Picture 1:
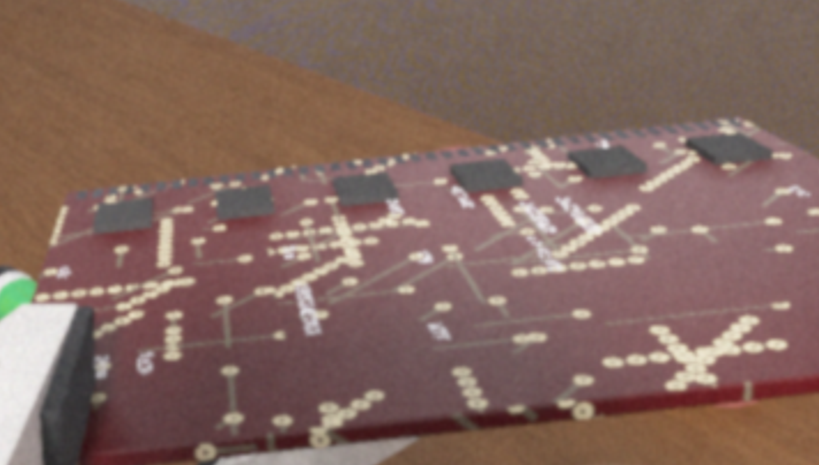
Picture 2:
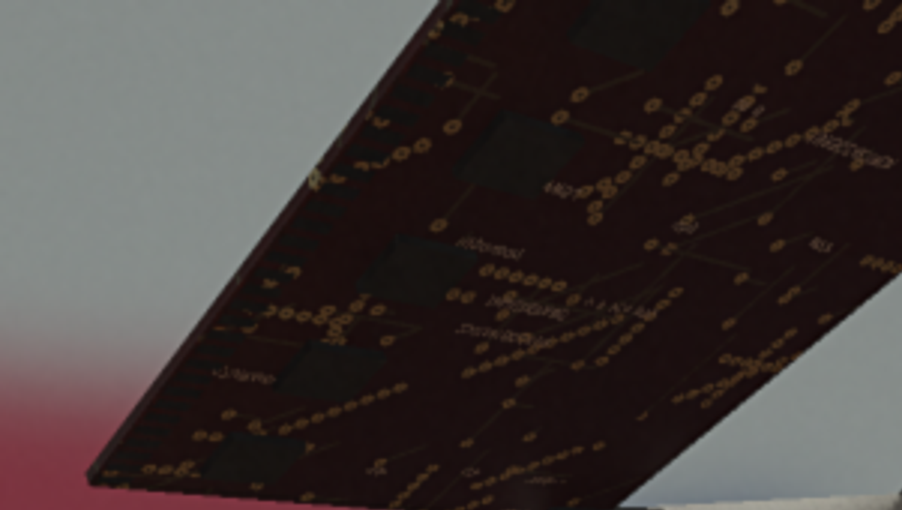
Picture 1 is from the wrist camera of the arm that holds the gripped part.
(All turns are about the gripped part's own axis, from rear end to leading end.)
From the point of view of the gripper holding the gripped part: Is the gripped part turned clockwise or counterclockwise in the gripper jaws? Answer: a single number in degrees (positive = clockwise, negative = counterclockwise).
-6.1
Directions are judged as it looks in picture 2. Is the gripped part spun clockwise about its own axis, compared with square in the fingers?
yes
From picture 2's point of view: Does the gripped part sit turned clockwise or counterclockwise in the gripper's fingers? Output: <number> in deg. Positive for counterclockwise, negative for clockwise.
-6.1
